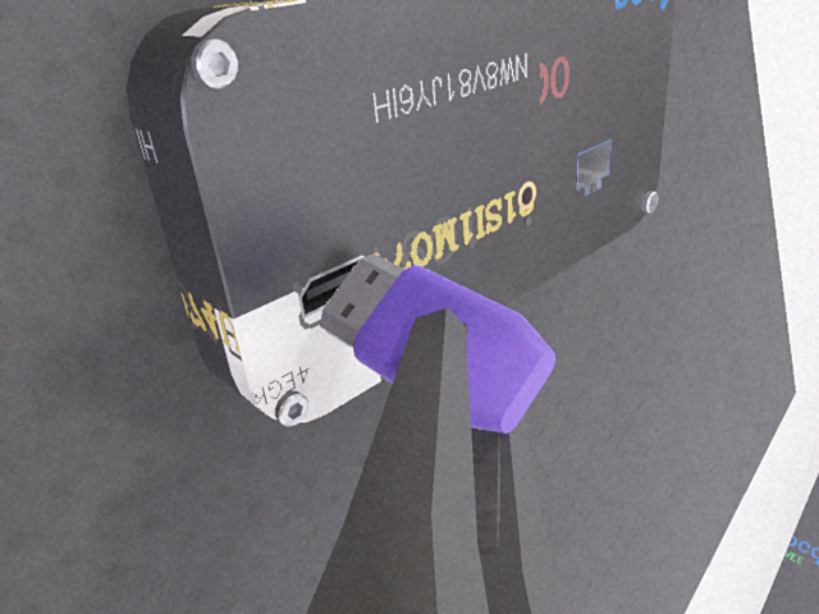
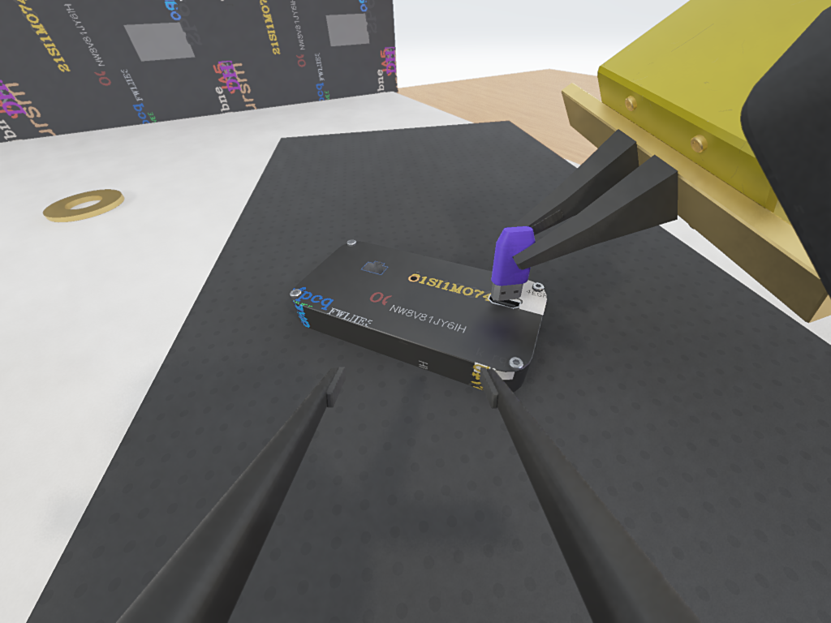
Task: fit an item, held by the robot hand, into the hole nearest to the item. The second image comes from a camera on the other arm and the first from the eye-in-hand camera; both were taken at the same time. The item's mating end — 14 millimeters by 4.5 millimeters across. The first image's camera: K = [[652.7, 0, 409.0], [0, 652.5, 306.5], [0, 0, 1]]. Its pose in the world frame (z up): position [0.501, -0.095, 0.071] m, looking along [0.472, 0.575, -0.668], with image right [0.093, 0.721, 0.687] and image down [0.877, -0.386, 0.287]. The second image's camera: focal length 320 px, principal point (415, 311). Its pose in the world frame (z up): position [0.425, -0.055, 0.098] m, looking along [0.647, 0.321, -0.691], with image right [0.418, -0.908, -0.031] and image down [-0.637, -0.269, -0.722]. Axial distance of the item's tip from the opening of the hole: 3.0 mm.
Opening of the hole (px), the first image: (339, 283)
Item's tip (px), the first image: (347, 290)
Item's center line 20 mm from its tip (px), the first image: (446, 345)
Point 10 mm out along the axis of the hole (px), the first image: (380, 301)
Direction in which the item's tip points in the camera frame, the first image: [-0.73, -0.39, 0.56]
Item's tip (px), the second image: (506, 297)
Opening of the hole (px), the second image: (503, 301)
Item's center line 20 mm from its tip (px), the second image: (513, 259)
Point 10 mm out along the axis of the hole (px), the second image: (507, 285)
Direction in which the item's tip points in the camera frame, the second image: [0.02, 0.82, 0.57]
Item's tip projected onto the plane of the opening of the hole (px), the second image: (505, 302)
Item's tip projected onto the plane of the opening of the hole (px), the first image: (335, 285)

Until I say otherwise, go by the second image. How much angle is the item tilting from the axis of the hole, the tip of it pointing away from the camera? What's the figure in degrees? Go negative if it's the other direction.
-9

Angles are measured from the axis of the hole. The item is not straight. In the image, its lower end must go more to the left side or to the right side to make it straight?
left

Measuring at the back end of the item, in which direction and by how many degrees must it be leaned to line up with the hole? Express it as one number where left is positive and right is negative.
-2°

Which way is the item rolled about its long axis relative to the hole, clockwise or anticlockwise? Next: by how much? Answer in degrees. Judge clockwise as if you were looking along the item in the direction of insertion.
34° anticlockwise

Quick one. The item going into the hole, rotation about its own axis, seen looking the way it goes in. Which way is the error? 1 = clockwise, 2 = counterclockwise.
2

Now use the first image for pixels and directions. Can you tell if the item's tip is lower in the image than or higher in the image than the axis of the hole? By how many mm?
0.5 mm lower
